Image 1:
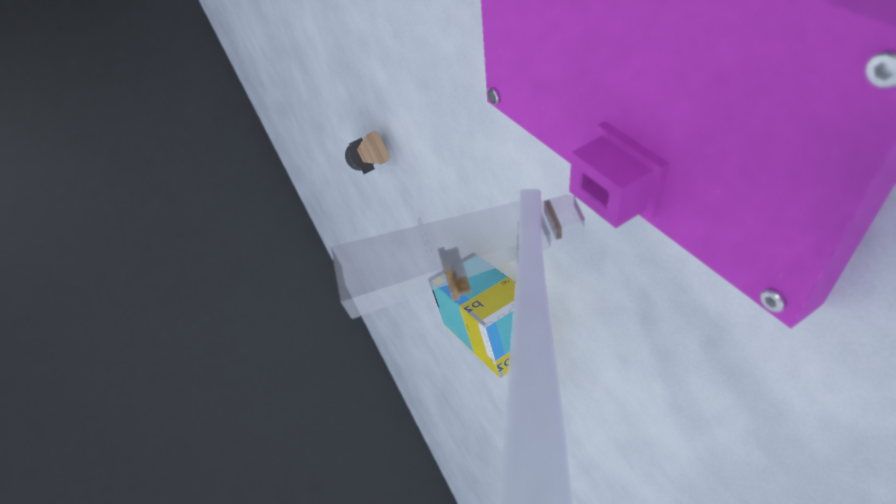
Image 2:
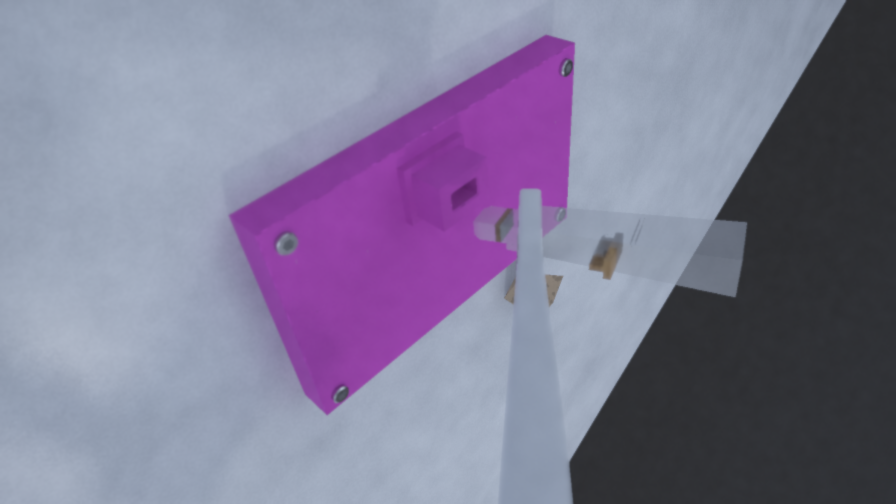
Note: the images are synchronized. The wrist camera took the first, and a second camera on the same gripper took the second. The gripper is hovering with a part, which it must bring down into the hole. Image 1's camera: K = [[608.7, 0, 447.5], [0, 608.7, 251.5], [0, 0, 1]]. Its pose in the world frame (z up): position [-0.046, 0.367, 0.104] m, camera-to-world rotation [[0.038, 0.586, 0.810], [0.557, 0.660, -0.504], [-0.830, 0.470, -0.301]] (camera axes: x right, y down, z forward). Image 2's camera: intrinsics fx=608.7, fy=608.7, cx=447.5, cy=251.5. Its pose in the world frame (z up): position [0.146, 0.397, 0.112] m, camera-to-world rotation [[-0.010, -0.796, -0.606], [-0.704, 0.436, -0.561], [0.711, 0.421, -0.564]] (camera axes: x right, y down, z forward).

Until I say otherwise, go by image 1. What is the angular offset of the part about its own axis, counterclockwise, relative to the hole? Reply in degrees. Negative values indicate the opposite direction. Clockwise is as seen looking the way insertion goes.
-8
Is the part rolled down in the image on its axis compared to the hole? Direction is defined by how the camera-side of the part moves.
Yes
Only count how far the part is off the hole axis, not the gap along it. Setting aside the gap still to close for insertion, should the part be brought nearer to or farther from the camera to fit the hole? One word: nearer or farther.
farther
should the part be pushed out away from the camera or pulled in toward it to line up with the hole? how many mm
pushed out away from the camera, 4 mm
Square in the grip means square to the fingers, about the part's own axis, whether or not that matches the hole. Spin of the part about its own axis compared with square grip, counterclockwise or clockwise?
Clockwise
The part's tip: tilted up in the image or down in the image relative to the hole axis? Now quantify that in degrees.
Down, 14°
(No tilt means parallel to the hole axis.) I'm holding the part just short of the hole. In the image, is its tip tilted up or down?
Down
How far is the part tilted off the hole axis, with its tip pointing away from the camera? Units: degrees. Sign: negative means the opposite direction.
-16
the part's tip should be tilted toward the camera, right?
no
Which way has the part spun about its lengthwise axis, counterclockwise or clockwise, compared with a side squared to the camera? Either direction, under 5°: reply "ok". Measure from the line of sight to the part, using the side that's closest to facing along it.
Counterclockwise
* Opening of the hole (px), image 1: (593, 190)
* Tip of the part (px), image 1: (579, 211)
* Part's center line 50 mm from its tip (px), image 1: (371, 273)
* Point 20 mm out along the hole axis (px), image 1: (528, 228)
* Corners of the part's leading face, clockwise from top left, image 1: (574, 195), (584, 218), (584, 227), (573, 205)
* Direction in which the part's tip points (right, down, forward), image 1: [0.96, -0.29, 0.02]
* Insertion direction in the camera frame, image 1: [0.83, -0.47, 0.30]
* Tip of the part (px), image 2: (479, 221)
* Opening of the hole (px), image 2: (465, 194)
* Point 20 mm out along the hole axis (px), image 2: (528, 226)
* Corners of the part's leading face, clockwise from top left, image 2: (484, 208), (485, 221), (474, 234), (473, 221)
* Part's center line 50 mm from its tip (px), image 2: (703, 253)
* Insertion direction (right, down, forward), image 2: [-0.71, -0.42, 0.56]
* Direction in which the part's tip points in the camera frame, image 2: [-0.90, -0.15, 0.41]
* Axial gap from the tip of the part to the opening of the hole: 9 mm
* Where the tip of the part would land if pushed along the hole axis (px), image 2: (454, 208)
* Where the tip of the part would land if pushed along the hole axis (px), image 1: (606, 195)
